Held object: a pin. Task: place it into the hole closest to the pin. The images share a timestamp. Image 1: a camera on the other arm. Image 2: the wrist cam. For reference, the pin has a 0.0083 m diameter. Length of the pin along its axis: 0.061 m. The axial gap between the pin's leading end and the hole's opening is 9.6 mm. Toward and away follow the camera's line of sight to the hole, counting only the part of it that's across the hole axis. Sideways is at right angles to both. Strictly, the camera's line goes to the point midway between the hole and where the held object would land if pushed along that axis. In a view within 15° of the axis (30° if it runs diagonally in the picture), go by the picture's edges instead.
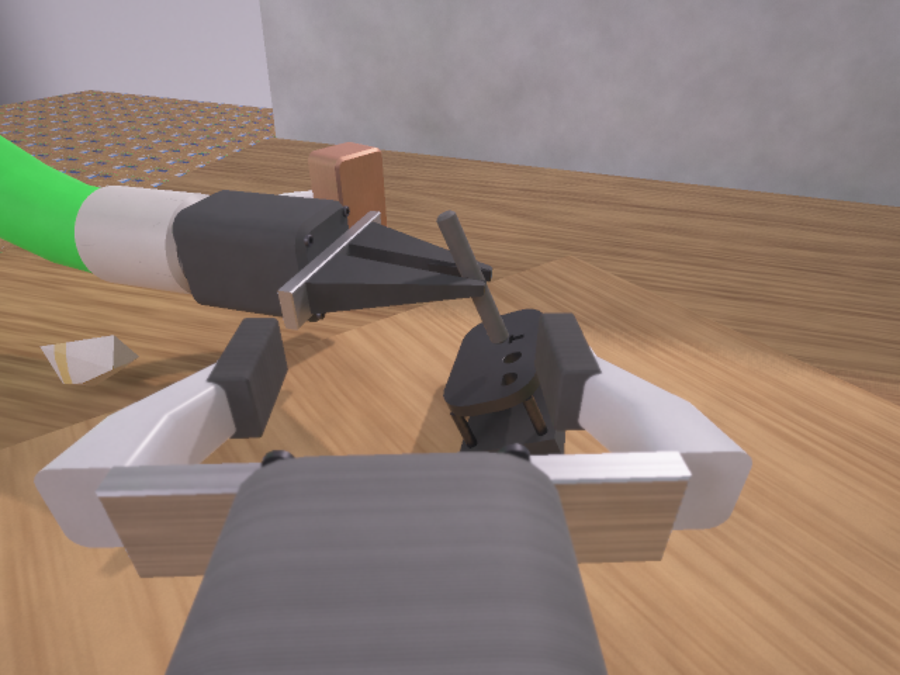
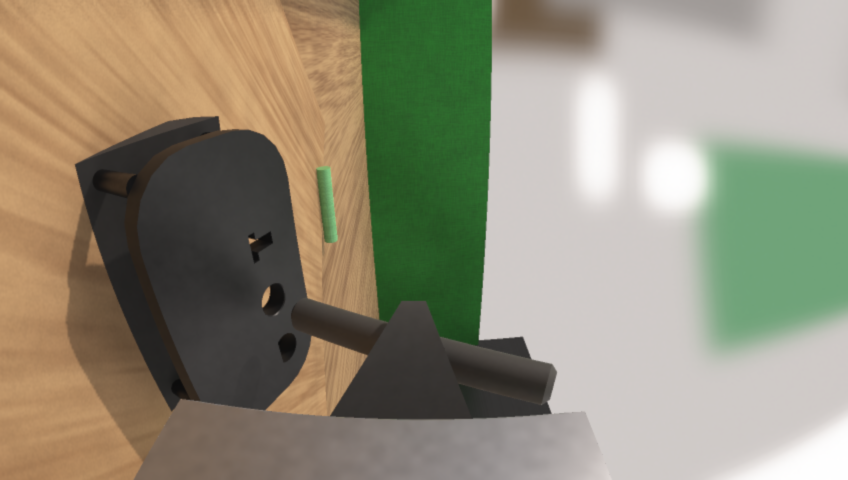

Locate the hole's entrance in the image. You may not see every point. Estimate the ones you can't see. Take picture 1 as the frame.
(512, 357)
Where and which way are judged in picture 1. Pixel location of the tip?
(501, 340)
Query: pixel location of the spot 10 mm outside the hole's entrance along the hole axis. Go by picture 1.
(504, 339)
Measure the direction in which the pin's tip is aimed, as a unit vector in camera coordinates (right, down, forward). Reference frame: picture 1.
[0.40, 0.81, 0.42]
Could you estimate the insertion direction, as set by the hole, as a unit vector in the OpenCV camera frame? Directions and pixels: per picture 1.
[0.40, 0.81, 0.42]
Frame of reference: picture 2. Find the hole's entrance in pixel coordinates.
(274, 299)
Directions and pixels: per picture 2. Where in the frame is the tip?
(298, 312)
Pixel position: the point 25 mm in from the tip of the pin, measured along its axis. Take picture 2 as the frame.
(388, 342)
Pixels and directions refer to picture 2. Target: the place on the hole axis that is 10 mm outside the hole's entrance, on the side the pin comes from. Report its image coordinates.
(303, 310)
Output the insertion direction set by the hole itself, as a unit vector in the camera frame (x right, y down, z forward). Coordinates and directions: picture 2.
[-0.91, -0.16, 0.38]
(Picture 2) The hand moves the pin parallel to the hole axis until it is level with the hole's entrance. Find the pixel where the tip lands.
(270, 302)
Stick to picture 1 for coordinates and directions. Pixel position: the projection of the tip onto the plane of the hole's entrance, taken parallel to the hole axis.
(508, 357)
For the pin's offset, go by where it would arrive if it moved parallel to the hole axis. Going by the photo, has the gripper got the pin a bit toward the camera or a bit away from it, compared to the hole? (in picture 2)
A bit toward the camera, 1.2 mm.
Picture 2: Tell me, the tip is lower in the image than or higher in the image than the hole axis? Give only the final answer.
lower
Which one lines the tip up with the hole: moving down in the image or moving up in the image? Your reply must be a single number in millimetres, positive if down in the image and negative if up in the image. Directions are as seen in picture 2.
-1.0
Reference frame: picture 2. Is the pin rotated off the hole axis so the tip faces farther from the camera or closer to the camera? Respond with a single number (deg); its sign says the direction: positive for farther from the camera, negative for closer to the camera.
0.0
